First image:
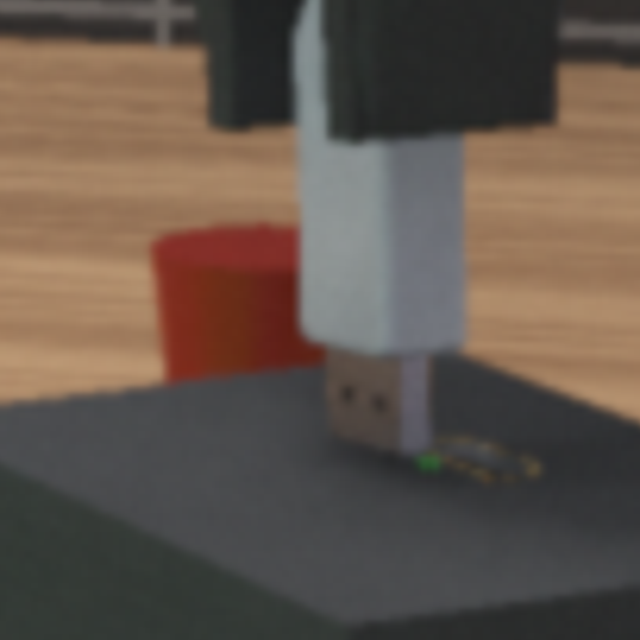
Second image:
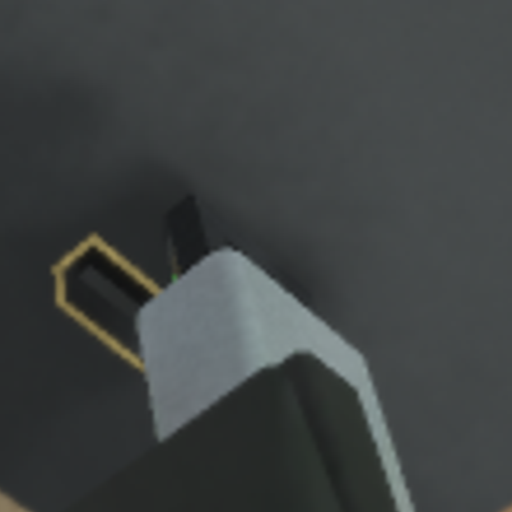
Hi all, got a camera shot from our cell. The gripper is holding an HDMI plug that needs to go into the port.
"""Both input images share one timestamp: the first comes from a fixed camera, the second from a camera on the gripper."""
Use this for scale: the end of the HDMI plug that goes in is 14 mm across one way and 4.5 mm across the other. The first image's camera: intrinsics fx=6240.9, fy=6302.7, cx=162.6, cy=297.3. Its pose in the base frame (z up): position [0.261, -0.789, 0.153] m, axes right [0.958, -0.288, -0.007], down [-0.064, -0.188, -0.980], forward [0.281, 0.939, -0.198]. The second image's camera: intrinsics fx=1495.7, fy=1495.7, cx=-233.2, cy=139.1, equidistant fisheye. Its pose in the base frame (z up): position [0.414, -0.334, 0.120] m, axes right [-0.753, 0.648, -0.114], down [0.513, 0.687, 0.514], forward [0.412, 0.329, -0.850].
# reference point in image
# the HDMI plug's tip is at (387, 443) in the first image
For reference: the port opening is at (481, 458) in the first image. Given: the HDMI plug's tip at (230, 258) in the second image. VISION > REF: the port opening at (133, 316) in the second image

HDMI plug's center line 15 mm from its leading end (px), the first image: (383, 276)
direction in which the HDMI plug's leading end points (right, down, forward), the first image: [0.03, 0.99, 0.14]
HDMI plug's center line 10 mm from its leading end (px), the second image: (255, 348)
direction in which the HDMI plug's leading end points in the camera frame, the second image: [0.07, -0.55, 0.83]
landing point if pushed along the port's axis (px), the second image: (225, 239)
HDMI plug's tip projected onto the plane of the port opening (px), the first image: (387, 470)
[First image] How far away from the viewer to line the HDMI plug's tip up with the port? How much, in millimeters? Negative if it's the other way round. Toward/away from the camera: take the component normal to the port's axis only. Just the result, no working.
5
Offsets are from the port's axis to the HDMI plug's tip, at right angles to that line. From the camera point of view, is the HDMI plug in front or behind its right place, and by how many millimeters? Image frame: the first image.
In front, 5 mm
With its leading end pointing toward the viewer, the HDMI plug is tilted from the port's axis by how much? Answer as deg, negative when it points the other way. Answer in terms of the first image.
3
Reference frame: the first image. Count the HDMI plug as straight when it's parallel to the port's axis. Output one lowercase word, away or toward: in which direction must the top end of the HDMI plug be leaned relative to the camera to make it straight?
toward
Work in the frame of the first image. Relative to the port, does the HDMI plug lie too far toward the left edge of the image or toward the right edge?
It lies too far toward the left edge.
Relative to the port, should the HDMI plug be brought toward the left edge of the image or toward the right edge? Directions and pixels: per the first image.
It should be brought toward the right edge.
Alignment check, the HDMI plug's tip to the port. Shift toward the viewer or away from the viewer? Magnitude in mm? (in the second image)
6 mm away
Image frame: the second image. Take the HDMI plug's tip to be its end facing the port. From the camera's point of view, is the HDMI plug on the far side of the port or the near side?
The near side
